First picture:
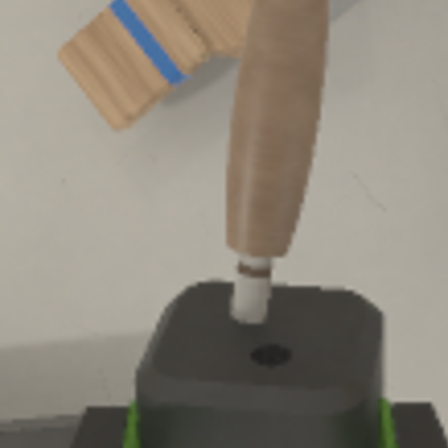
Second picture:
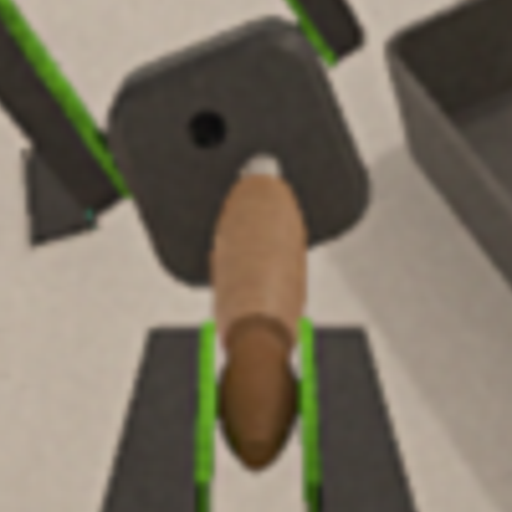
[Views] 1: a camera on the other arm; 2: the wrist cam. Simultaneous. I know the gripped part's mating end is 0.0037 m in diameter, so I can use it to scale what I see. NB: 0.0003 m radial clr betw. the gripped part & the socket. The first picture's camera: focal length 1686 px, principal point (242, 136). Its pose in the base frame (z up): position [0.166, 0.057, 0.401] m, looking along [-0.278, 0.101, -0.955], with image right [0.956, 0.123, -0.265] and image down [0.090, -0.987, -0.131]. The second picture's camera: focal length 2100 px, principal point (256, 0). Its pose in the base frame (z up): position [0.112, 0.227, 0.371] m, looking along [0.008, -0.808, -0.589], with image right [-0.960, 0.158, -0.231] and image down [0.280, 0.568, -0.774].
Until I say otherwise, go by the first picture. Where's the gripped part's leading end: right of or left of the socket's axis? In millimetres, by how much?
2 mm left
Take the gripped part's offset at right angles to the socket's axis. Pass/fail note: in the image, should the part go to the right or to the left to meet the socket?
To the right
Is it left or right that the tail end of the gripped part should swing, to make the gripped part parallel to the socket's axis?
left
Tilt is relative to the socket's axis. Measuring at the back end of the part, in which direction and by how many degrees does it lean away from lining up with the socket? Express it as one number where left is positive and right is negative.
-9°
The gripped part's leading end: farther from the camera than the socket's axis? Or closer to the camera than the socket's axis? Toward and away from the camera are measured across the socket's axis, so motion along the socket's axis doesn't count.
farther
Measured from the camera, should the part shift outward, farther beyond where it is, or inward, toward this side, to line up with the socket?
Inward
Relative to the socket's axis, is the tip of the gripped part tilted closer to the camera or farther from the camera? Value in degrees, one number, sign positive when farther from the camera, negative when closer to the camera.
-12
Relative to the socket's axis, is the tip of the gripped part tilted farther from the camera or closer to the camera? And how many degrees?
12 degrees closer
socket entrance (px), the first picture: (271, 355)
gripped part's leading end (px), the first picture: (248, 317)
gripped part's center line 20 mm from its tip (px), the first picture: (273, 136)
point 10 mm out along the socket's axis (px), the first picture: (269, 270)
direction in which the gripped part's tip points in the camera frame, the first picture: [-0.13, 0.97, 0.21]
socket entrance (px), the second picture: (207, 129)
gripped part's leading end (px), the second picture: (261, 171)
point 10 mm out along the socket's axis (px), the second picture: (206, 143)
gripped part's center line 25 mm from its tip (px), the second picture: (259, 280)
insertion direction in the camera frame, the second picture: [-0.02, -0.08, 1.00]
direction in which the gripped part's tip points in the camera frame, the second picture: [0.01, -0.34, 0.94]
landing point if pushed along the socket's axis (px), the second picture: (261, 170)
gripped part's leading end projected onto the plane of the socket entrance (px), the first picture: (248, 321)
